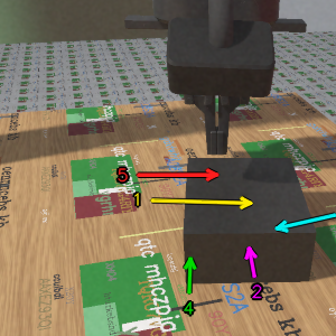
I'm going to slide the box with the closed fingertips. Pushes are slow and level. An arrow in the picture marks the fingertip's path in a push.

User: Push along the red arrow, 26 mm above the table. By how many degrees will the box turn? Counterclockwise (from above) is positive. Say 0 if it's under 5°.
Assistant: -20
